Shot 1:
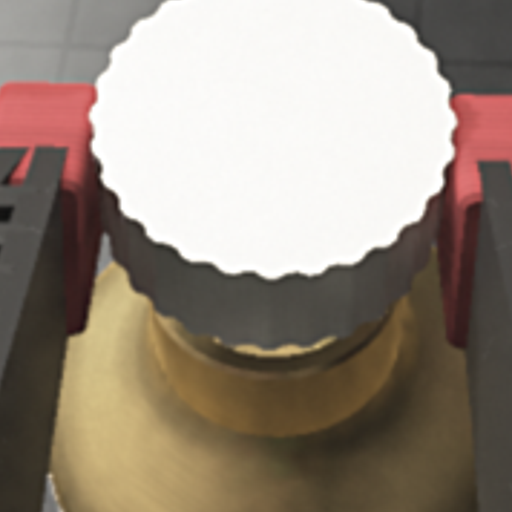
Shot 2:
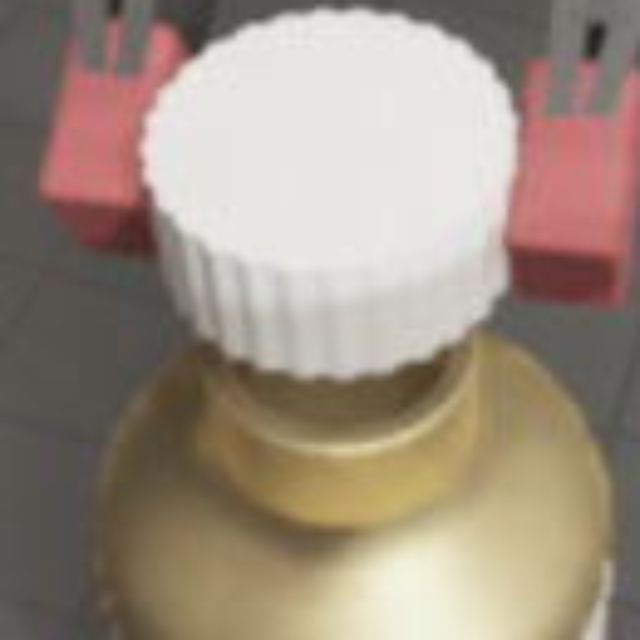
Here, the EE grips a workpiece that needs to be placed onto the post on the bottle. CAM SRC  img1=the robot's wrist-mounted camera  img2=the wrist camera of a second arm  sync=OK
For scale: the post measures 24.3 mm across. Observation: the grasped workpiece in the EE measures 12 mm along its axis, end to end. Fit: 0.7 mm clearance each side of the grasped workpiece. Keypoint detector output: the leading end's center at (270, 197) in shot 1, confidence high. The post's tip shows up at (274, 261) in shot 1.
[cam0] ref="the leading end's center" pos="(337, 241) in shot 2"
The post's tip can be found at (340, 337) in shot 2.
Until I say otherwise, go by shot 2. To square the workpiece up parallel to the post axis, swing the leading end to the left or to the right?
left
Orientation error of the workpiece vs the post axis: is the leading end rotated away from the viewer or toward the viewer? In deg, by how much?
3 degrees toward
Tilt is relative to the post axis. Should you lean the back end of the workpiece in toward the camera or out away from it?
toward
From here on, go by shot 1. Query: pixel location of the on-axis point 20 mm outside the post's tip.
(268, 134)
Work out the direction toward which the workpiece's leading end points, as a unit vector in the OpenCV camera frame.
[0.00, 0.58, 0.81]
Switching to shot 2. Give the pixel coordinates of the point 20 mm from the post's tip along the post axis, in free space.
(331, 186)
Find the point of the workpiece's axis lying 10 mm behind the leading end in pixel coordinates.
(329, 156)
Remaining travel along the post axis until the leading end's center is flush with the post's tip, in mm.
12.0 mm
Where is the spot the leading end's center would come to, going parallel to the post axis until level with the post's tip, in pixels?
(342, 328)
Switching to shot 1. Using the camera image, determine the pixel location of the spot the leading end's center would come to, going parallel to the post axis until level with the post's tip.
(273, 270)
